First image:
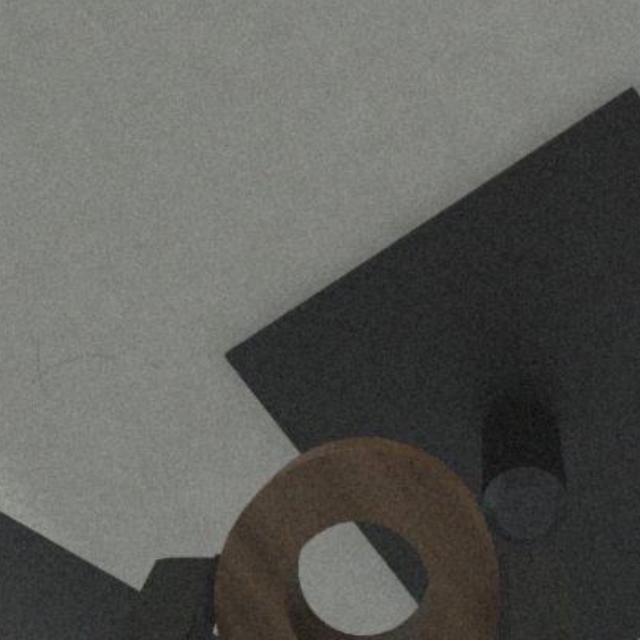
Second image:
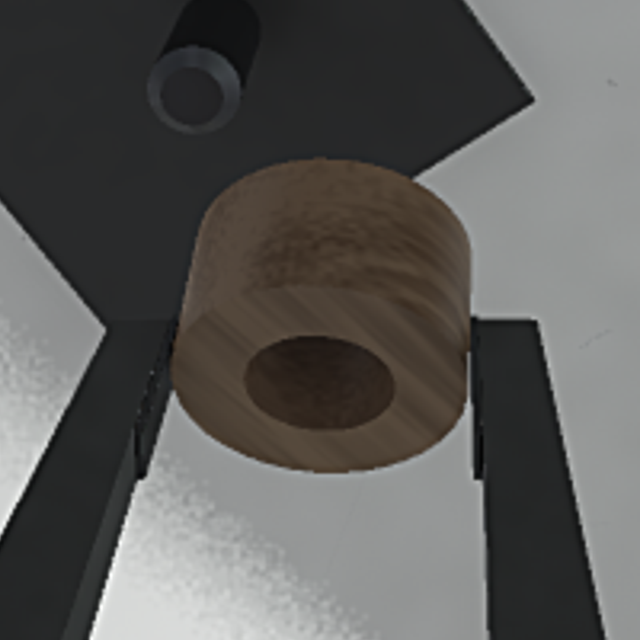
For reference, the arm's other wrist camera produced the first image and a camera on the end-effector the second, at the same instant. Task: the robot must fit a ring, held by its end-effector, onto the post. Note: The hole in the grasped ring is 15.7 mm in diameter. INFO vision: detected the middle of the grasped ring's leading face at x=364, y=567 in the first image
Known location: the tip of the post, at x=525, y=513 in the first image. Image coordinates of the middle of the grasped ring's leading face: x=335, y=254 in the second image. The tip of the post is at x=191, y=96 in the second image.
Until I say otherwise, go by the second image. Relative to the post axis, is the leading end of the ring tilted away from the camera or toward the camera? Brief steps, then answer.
Leading end at x=335, y=254
10 mm back along its center line: x=326, y=326
If it were straight, that would be at x=328, y=300
The difference has a component of 29.7 px away from the camera
At about 8.44 px/mm, that's 29.7 / 8.44 = 3.5 mm
Its back end leans asin(3.5 / 10) = 20° that way, so its leading end points toward the camera
=> toward
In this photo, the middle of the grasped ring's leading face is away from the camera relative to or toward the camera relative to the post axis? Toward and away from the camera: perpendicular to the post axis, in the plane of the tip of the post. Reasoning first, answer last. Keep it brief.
The second image: leading end at x=335, y=254, post at x=191, y=96
The first image: leading end at x=364, y=567, post at x=525, y=513
Let g be the gap along the axis, d the offset away from the second image's camera, and s the offset to the right in the second image
s ≈ 21.4 mm
In the second image it looks 10.5 mm out along the axis: 0.41 g + 0.91 d - 0.12 s = 10.5
In the first image it looks 5.3 mm out along the axis: 0.48 g - 0.83 d - 0.29 s = 5.3
Solving: g = 27.4 mm, d = 2.0 mm
=> away
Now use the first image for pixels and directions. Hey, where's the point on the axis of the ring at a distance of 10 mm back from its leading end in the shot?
x=360, y=583
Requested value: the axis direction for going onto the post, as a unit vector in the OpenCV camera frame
[0.00, -0.26, 0.96]
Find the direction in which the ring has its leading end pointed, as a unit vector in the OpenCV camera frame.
[-0.03, 0.10, 0.99]
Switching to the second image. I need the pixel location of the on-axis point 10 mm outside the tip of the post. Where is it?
x=178, y=128
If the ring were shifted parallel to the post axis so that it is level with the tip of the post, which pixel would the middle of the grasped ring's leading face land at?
x=349, y=152
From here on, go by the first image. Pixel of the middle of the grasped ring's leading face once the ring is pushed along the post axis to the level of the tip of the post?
x=379, y=461
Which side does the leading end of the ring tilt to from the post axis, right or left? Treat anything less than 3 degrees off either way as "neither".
neither
